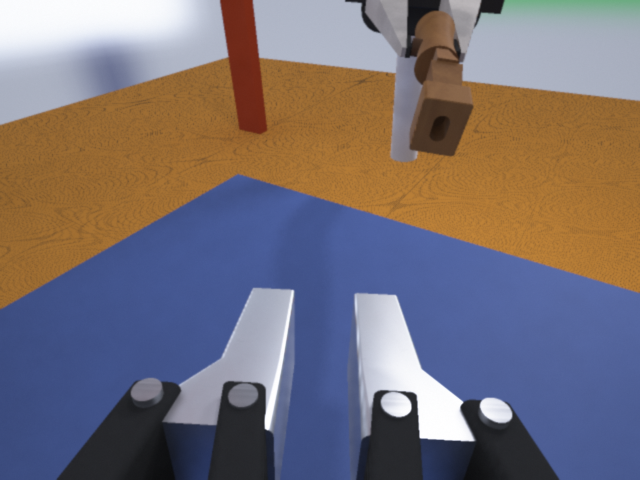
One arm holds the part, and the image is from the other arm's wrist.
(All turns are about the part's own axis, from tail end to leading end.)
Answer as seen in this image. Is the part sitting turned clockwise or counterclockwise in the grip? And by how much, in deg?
clockwise, 3 degrees
